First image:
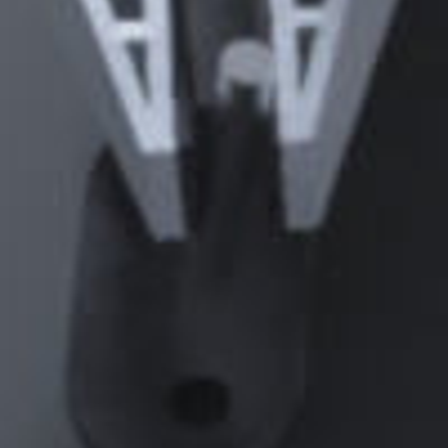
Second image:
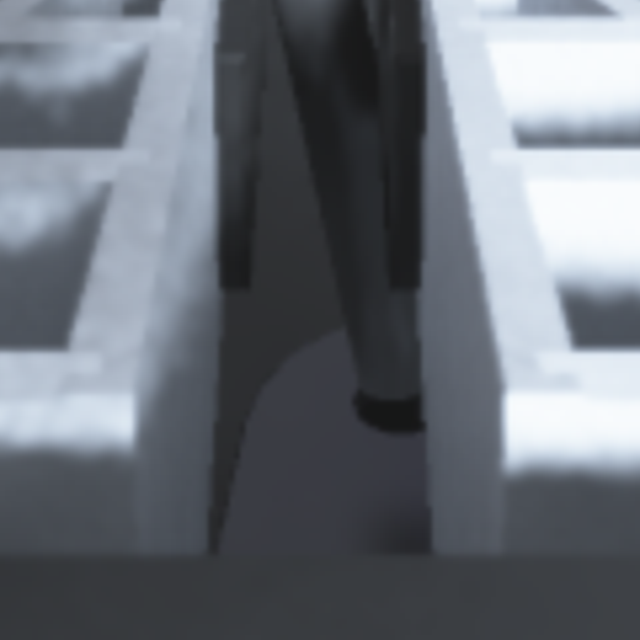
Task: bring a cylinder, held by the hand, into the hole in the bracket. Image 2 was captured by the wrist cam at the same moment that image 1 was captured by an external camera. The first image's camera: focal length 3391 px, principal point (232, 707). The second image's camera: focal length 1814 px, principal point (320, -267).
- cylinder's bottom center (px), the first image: (199, 321)
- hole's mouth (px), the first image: (200, 401)
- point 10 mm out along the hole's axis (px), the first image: (199, 357)
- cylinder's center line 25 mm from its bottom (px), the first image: (221, 204)
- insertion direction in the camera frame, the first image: [0.00, 0.51, 0.86]
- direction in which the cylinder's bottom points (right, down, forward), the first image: [-0.12, 0.51, 0.85]
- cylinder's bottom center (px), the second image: (398, 371)
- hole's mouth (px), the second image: (402, 400)
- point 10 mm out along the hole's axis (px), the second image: (396, 303)
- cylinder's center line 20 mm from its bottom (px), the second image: (353, 162)
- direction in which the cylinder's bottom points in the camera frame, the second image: [0.19, 0.93, 0.32]
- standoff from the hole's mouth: 8.6 mm
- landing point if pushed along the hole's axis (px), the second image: (404, 457)
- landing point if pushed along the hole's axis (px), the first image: (199, 359)
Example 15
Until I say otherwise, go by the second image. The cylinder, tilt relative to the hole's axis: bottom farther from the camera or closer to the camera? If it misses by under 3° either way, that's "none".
none
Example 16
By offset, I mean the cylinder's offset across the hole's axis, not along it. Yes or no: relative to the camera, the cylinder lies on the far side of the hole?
No
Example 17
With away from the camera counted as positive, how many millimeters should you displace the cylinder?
7.1 mm
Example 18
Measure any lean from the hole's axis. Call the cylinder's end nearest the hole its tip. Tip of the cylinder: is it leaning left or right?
Right.
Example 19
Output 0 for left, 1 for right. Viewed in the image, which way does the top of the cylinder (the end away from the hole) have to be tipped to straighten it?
1
